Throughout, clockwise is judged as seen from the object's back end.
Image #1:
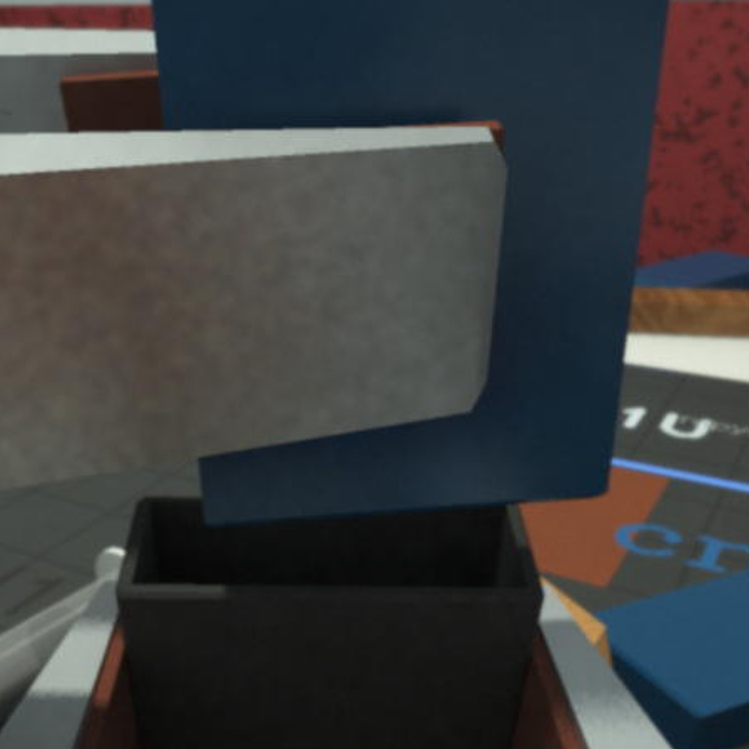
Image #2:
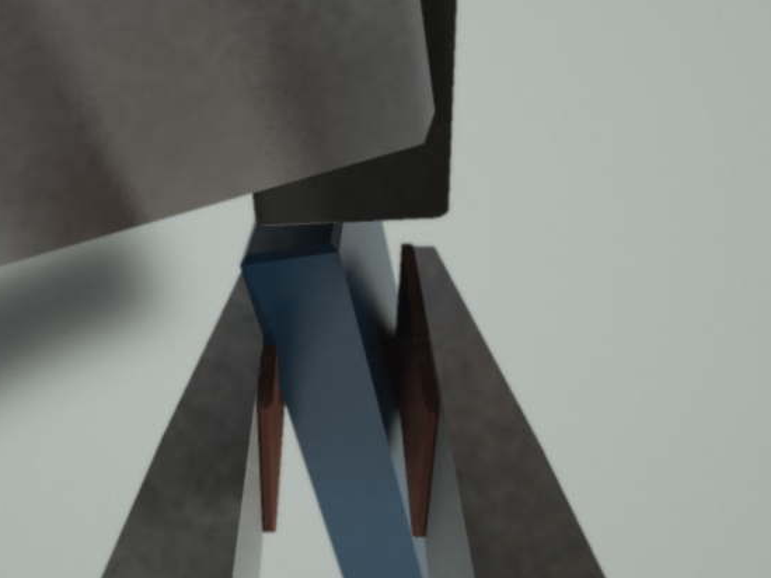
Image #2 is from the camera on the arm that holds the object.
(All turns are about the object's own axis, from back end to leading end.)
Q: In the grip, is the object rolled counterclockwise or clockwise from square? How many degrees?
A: Counterclockwise, 5 deg
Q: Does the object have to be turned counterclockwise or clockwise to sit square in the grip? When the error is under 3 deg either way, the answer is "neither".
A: Clockwise
